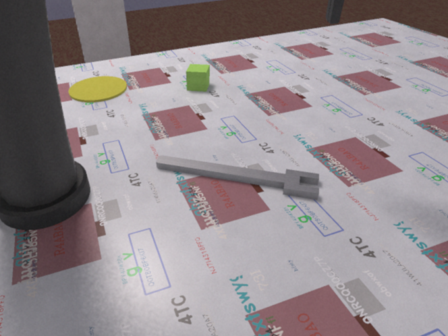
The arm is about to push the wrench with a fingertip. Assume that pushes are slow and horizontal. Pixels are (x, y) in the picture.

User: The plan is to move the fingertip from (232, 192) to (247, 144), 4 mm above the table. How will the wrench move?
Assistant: It slides, and turns clockwise by about 30° (seen from above).
